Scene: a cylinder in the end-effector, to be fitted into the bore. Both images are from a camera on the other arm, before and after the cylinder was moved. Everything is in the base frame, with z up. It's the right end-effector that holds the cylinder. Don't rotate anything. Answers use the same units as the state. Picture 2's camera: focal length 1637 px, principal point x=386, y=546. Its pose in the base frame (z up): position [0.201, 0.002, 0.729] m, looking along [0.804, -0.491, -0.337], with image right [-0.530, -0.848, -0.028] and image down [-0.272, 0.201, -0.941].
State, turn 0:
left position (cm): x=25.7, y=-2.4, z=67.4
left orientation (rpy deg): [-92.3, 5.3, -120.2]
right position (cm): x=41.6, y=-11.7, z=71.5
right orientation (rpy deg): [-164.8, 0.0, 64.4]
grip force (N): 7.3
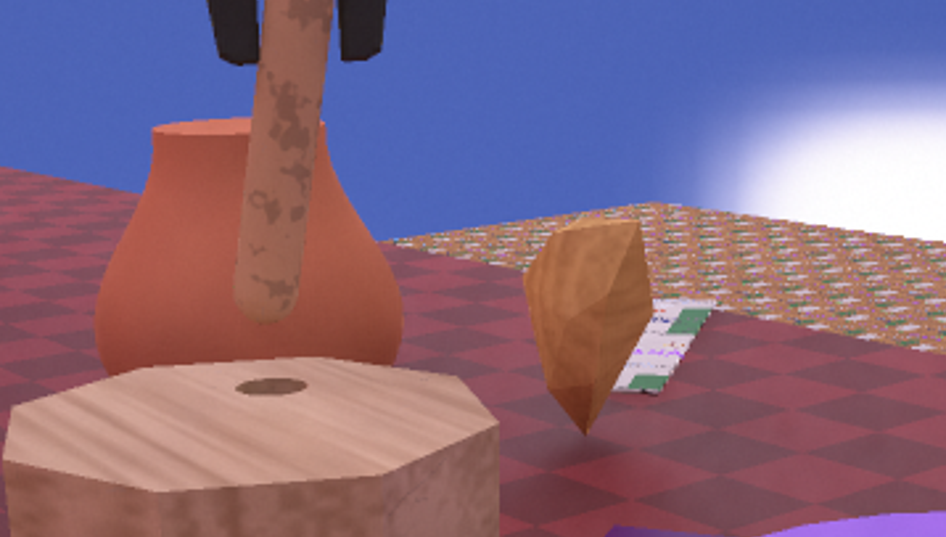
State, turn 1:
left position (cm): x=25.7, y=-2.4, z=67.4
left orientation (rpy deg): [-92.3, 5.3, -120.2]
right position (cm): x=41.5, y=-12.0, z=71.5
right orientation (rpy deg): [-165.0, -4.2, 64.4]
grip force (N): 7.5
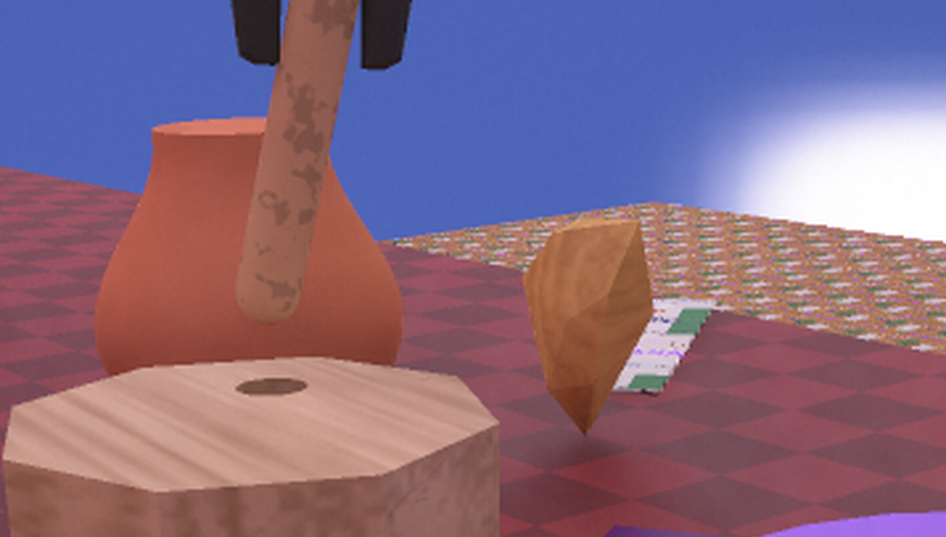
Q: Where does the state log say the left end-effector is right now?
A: x=25.7, y=-2.4, z=67.4
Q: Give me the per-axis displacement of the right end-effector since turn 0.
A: x=-0.1, y=-0.3, z=0.0
